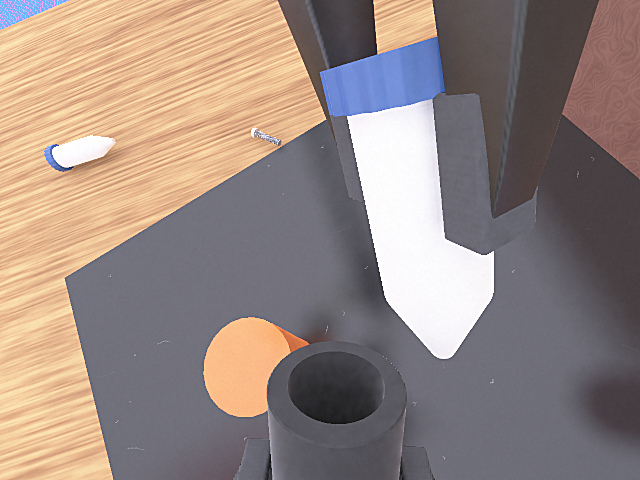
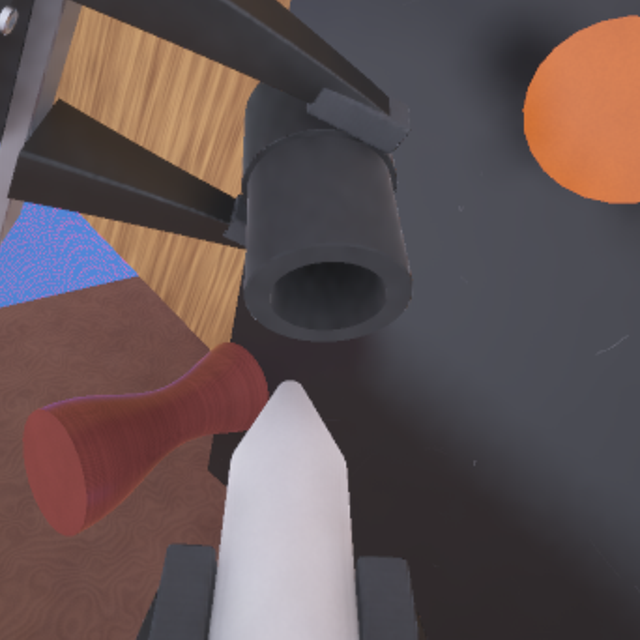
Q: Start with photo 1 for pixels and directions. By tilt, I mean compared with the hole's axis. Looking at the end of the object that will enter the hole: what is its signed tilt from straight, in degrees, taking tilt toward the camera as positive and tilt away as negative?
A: -13°

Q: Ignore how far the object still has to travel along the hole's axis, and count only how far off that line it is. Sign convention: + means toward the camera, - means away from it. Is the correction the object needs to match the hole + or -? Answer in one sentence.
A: The correction is +.

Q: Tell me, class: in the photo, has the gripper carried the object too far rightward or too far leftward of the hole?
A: It has carried it too far rightward.

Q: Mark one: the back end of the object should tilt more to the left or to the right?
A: right

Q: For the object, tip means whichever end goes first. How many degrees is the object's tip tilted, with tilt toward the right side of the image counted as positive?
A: 12°

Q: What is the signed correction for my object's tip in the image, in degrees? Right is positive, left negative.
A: -12°
